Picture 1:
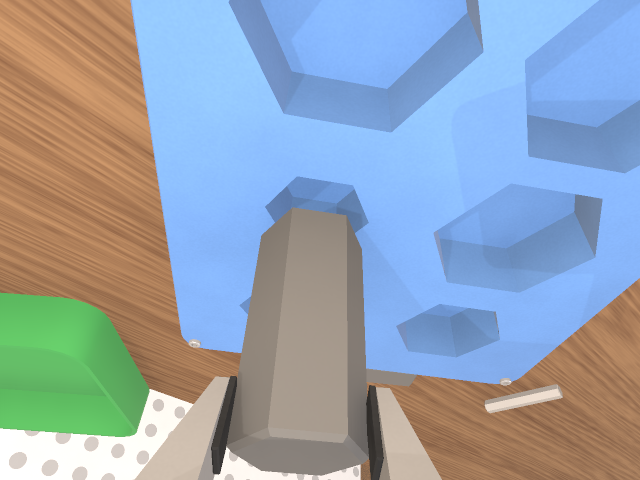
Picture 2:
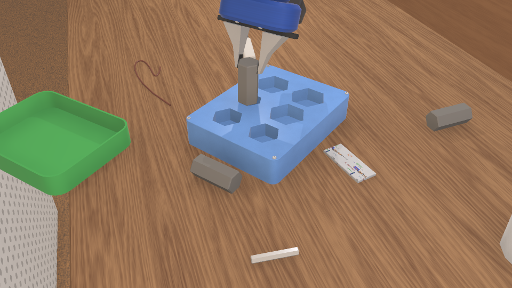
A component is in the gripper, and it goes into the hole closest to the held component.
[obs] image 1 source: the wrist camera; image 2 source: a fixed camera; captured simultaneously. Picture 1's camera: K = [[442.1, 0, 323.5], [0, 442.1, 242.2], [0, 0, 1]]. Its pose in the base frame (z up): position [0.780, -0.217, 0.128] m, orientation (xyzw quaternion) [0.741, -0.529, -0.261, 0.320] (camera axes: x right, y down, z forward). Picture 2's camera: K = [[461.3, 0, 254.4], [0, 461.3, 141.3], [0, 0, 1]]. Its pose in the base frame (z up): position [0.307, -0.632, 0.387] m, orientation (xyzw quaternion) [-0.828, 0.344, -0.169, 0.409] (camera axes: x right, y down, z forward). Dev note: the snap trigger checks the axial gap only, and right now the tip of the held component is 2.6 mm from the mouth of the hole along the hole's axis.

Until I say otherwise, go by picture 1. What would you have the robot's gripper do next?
Shift the component 0.8 mm to the right and 7.6 mm toward the viewer. Then guide it straight in.
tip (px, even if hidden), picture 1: [312, 239]
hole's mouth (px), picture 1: [317, 214]
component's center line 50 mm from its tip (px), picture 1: [301, 408]
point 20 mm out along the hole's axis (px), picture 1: [312, 270]
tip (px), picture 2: [248, 100]
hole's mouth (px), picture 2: [251, 99]
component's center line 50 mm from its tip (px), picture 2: [248, 68]
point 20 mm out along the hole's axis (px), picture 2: [251, 87]
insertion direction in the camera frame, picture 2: [0.00, 0.79, 0.61]
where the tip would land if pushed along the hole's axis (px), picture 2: [248, 102]
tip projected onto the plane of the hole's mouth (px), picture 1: [313, 232]
